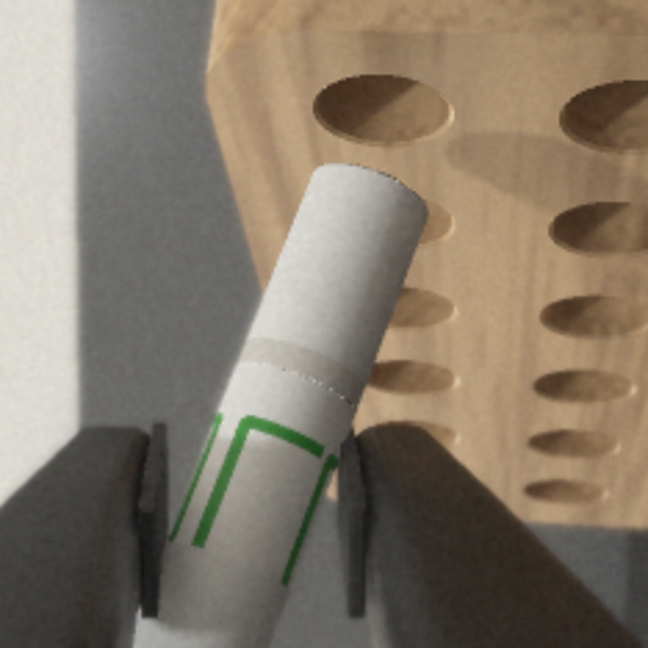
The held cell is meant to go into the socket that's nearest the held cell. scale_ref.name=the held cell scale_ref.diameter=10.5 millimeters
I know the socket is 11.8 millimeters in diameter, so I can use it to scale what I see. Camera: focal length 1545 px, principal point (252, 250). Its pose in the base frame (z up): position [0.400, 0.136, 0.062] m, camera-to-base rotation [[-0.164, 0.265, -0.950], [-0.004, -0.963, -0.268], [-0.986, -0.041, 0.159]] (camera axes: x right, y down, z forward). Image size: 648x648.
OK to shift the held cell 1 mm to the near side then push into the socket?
Not yet. That move goes the wrong way. Swing the held cell's tail end 15° right and 4° to the near side, pivoting on its tip. Move the held cell 1 mm to the far side. Then guide it straight in.
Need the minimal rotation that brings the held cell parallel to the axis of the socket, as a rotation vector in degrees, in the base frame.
[11, 10, 3]
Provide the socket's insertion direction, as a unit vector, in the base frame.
[-0.66, 0.75, 0.00]
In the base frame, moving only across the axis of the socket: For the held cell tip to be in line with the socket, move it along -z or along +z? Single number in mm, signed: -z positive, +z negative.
0
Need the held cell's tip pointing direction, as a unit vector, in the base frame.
[-0.60, 0.75, -0.26]
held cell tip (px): (371, 192)
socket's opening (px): (382, 112)
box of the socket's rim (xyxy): [316, 77, 449, 145]
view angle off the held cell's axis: 67°
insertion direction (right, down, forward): [0.11, -0.90, 0.43]
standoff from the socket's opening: 9 mm
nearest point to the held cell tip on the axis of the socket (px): (375, 199)
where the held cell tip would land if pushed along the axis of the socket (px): (378, 105)
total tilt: 15°
